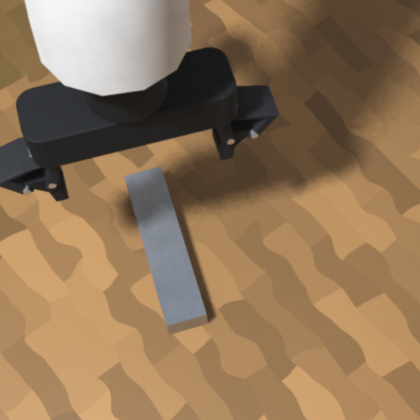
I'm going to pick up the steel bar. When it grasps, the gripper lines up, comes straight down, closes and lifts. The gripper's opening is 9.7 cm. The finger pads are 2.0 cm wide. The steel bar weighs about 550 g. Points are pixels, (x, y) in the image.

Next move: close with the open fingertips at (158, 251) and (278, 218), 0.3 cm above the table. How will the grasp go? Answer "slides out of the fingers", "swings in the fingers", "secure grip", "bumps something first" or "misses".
bumps something first
